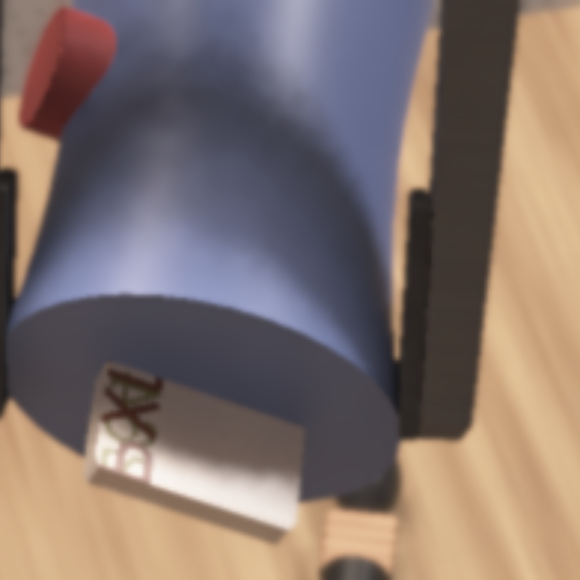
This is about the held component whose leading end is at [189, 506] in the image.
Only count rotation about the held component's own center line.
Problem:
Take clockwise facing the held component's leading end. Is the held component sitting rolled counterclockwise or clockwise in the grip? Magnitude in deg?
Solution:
23 degrees clockwise
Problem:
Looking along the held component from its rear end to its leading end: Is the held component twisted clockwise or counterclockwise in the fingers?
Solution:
counterclockwise
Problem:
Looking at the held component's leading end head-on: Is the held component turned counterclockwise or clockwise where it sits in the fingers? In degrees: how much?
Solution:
23 degrees clockwise
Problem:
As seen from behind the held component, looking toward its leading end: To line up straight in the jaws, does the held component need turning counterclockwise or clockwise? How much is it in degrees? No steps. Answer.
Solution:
23 degrees clockwise
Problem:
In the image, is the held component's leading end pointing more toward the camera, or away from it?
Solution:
toward
